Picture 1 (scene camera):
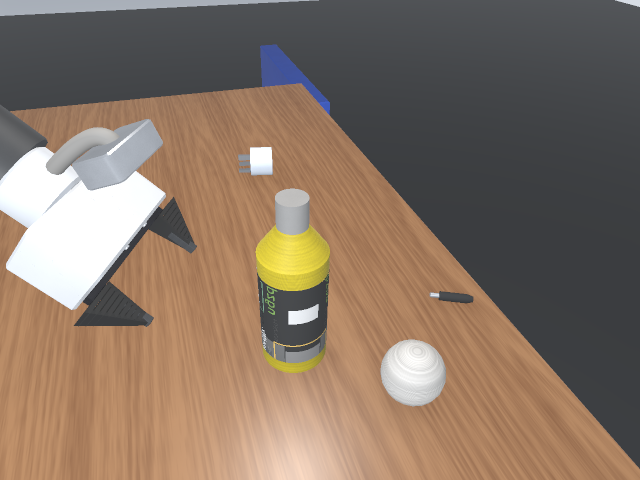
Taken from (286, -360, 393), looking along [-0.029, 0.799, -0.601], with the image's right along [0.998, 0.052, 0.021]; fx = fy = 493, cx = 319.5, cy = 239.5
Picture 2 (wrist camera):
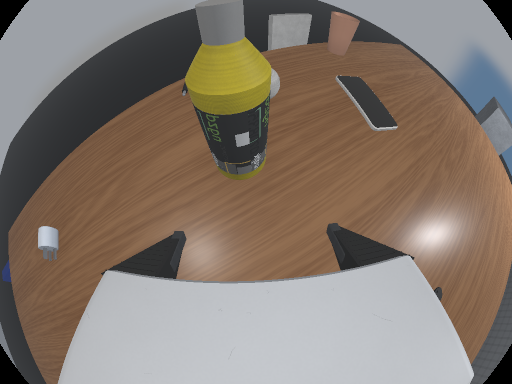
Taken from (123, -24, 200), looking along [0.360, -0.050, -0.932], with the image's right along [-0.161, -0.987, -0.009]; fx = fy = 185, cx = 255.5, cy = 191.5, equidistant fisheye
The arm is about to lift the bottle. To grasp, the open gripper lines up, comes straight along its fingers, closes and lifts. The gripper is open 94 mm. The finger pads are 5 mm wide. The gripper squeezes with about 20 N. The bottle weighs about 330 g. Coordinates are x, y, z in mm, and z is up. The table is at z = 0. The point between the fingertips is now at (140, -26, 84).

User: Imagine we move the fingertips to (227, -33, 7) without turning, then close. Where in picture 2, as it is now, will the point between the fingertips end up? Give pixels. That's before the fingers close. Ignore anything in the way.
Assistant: (250, 169)

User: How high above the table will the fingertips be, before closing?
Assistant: 7 mm

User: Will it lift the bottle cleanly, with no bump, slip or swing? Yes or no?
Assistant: No

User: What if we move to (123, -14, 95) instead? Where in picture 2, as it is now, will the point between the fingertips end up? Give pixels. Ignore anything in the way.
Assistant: (240, 262)
